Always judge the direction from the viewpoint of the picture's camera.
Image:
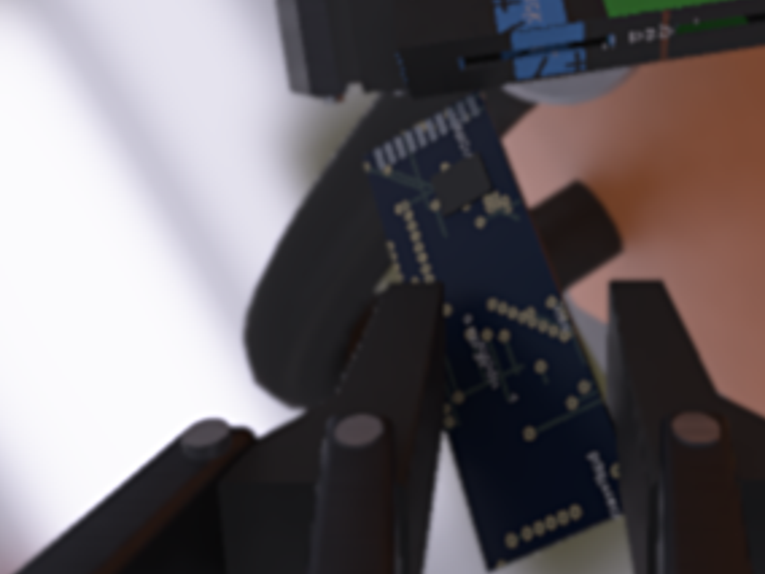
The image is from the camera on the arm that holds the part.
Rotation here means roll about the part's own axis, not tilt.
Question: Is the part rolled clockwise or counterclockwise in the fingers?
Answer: Counterclockwise
